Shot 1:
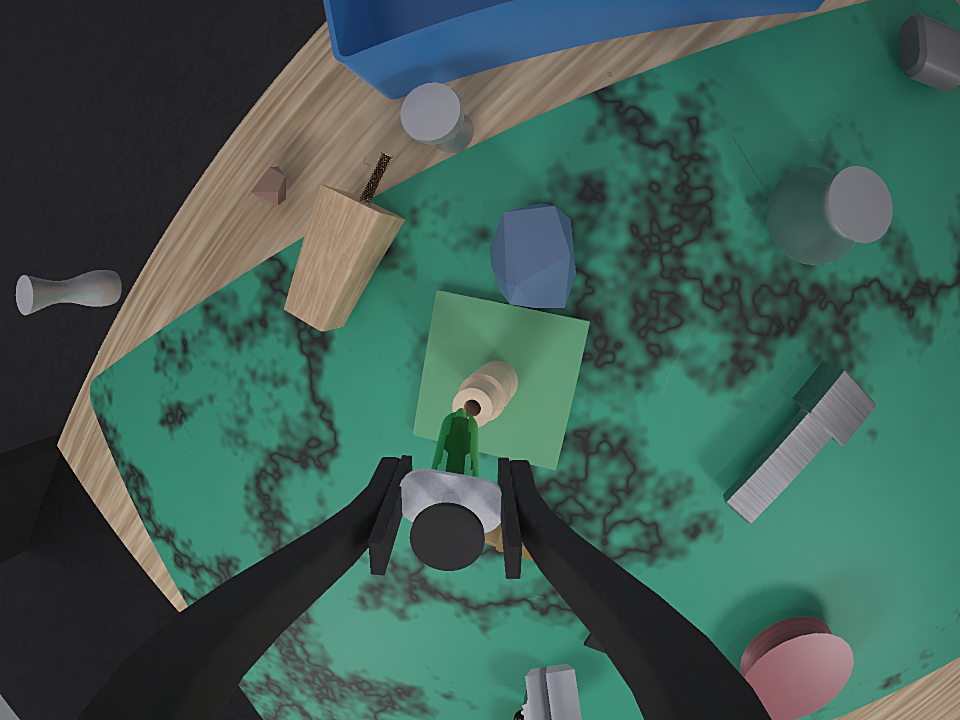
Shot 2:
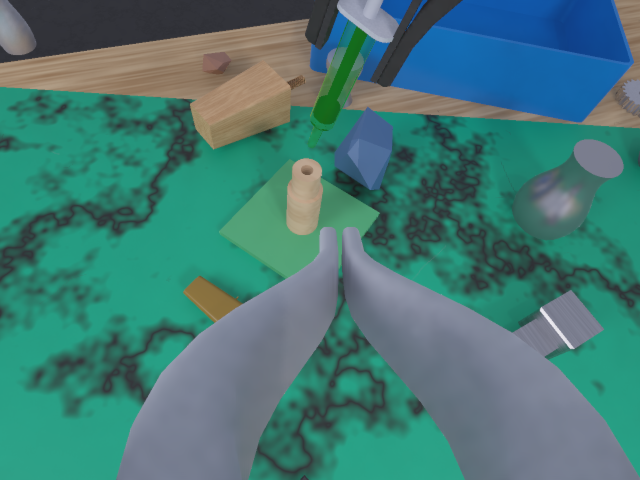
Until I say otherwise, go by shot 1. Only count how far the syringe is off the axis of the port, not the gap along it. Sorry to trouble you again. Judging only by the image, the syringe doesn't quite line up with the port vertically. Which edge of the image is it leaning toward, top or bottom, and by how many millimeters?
Top, 2.1 mm
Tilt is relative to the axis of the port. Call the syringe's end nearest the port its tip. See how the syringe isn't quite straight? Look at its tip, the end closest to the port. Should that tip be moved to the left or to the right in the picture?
Right
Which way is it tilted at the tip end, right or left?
left
